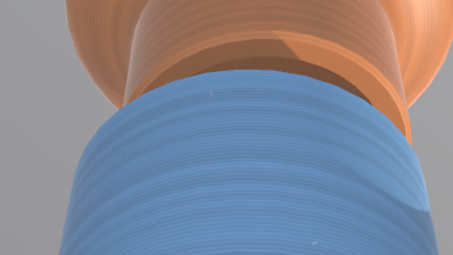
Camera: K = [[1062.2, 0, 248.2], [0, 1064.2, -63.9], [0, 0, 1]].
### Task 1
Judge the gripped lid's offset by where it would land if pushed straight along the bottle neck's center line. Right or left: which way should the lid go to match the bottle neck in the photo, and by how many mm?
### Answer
Right, 1.7 mm
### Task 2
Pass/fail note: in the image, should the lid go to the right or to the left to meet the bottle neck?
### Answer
To the right
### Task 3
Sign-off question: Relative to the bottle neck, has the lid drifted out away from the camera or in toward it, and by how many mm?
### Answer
Out away from the camera, 1.0 mm
